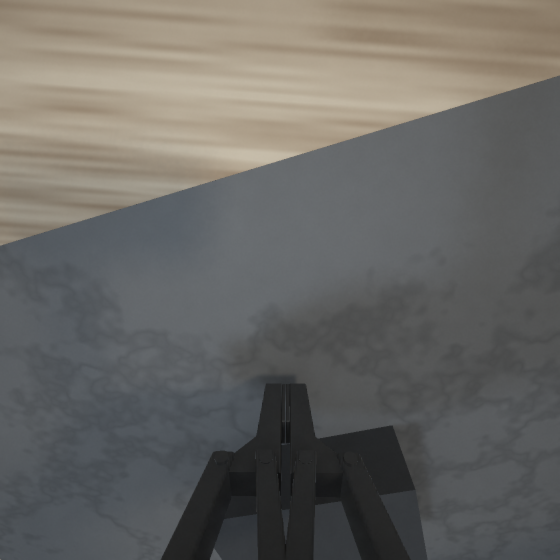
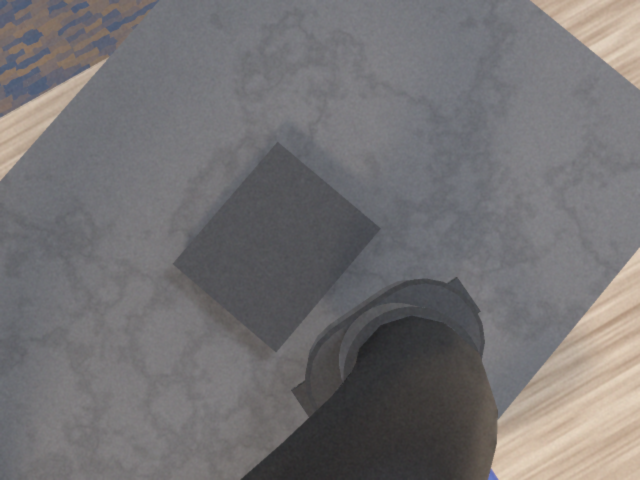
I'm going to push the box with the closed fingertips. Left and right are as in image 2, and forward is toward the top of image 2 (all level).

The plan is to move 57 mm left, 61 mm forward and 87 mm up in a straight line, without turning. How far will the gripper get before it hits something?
All the way
